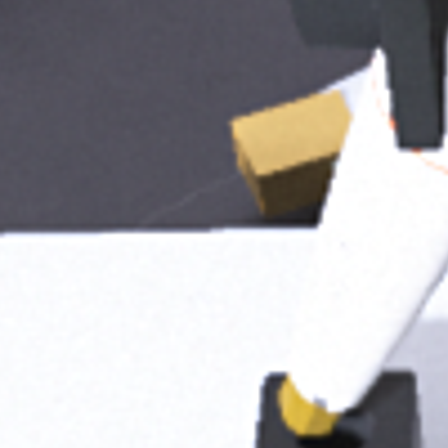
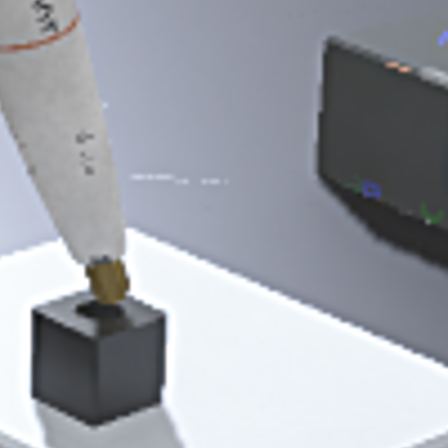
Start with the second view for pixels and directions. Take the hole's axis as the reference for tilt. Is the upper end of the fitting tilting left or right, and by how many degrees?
Left, 17.5 degrees
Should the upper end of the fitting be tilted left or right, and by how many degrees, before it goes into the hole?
Right, 17.5 degrees
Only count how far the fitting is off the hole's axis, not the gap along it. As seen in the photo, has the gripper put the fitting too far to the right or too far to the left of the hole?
It has put it too far to the right.
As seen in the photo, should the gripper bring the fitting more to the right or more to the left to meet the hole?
It should bring it more to the left.
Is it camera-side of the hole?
No.
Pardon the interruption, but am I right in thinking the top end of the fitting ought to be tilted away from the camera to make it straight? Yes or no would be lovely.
Yes
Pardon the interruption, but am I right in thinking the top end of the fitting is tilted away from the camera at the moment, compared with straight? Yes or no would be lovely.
No
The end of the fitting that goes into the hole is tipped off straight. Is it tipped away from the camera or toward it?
away
